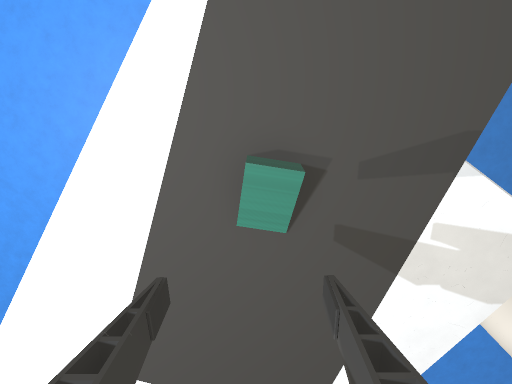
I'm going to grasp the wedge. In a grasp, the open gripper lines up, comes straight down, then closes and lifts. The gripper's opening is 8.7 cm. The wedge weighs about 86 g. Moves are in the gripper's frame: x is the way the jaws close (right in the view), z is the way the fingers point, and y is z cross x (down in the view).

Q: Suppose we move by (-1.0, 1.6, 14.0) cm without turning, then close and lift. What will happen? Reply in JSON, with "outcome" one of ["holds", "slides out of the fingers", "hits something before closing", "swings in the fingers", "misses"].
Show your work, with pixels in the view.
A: Open fingertips: (201, 217) and (284, 215)
Their height above the table: 2.9 cm
Way in: clear.
Between the pads: nothing. They close 1.0 cm short of it.
Answer: {"outcome": "misses"}
